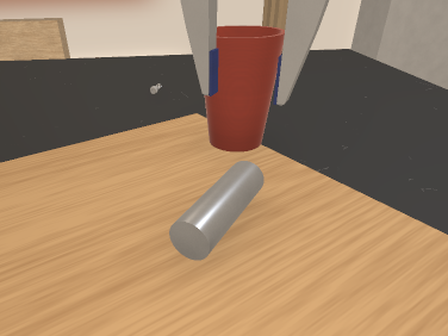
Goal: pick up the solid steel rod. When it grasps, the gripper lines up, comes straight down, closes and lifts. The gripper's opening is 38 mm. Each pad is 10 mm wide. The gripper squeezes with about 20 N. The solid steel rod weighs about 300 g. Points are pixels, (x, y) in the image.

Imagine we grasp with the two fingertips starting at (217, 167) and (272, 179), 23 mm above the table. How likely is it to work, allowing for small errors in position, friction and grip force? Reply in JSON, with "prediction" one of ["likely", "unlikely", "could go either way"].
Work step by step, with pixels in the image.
Way in: clear.
The fingers overlap it by 2 mm from their tips.
They meet a corner or a slope.
That's too steep for friction to hold.
Answer: {"prediction": "unlikely"}
